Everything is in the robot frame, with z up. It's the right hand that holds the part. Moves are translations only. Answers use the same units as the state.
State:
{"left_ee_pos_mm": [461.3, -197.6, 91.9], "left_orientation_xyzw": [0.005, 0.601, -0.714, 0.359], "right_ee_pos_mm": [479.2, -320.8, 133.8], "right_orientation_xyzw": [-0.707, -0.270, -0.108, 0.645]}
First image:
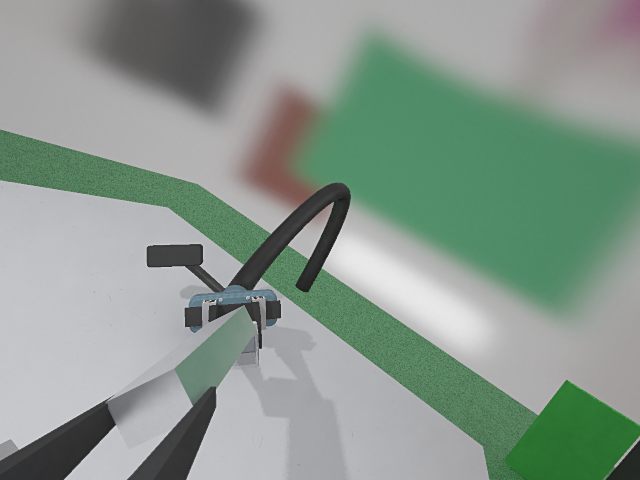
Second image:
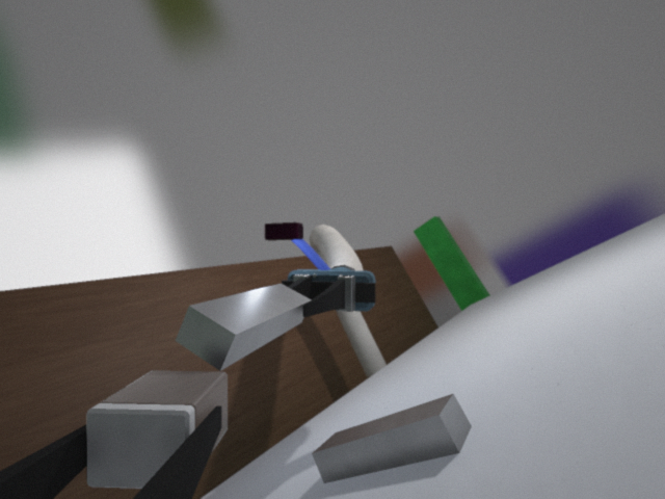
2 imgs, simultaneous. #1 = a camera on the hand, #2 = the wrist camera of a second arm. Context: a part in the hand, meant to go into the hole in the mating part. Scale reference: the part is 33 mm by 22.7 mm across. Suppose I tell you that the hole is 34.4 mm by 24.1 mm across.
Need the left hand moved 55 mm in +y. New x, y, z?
[461.3, -142.6, 91.9]
